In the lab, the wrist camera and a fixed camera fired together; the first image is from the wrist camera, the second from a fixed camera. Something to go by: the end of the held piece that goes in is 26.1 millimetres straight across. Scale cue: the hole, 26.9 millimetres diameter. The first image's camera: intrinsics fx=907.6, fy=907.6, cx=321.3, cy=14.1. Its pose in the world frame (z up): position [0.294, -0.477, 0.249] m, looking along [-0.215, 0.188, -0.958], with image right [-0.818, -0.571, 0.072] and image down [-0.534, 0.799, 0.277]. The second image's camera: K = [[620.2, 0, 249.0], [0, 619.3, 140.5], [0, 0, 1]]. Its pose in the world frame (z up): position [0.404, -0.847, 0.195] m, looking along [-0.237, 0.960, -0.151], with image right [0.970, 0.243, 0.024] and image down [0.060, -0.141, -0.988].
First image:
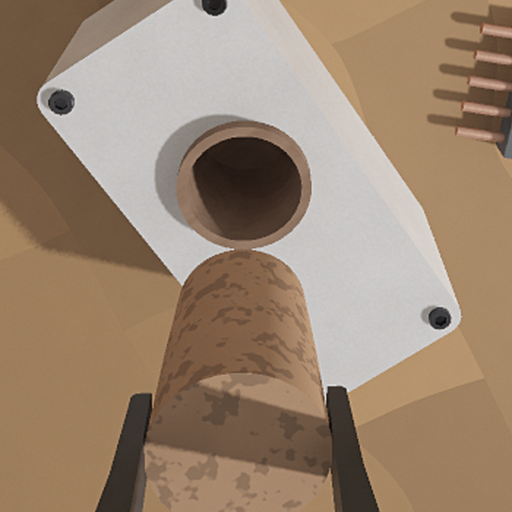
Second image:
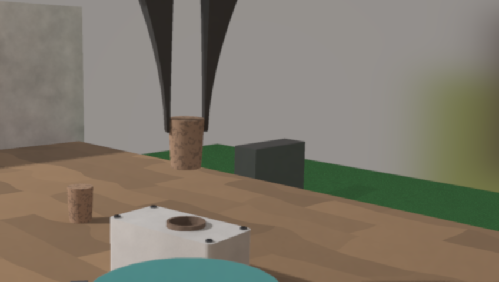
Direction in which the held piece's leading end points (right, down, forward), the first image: [-0.07, -0.25, 0.96]
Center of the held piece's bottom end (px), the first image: (242, 306)
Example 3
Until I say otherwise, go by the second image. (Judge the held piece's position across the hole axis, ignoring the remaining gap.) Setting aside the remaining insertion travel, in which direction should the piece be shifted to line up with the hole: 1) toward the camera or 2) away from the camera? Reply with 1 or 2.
1
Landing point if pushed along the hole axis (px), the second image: (185, 220)
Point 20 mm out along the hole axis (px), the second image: (186, 196)
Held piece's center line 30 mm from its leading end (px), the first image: (239, 414)
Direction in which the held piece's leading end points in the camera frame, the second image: [-0.03, 0.98, 0.17]
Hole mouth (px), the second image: (186, 221)
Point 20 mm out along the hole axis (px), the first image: (243, 233)
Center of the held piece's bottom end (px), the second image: (185, 167)
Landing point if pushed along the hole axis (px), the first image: (244, 197)
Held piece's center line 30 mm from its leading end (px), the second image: (186, 129)
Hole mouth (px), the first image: (244, 189)
